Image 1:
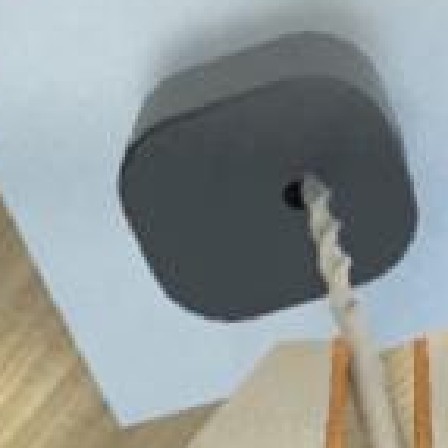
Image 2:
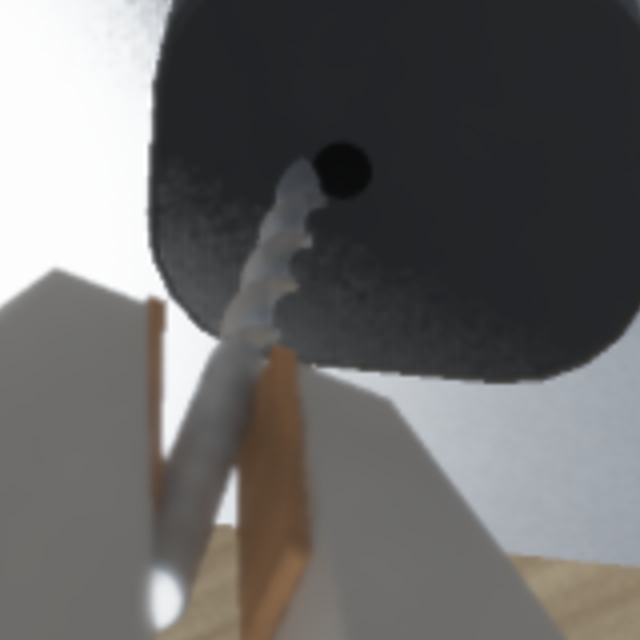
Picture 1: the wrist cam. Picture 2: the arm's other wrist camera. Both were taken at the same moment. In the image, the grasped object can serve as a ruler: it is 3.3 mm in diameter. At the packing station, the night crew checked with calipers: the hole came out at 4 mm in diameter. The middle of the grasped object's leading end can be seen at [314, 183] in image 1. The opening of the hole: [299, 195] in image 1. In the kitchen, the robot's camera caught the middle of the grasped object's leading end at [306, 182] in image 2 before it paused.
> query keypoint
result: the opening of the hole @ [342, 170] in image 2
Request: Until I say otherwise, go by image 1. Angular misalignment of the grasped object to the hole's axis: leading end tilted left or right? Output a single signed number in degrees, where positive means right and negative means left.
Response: -6
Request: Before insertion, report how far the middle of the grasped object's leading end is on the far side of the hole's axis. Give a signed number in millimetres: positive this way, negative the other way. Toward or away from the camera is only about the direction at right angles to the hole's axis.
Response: -2
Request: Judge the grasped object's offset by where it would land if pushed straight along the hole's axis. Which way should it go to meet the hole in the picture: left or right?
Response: Left
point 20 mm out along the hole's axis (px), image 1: [299, 278]
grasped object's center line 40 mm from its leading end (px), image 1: [366, 375]
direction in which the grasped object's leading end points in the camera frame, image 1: [-0.17, -0.32, 0.93]
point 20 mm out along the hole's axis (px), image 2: [339, 286]
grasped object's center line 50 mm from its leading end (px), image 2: [188, 493]
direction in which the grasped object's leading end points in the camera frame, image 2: [0.21, -0.11, 0.97]
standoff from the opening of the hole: 0 mm
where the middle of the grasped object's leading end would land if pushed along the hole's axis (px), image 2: [307, 181]
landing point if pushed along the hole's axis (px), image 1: [314, 182]
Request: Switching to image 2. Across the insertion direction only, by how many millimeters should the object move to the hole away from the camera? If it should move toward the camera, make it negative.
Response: -1 mm
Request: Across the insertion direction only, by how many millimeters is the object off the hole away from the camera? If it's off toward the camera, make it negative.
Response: +1 mm
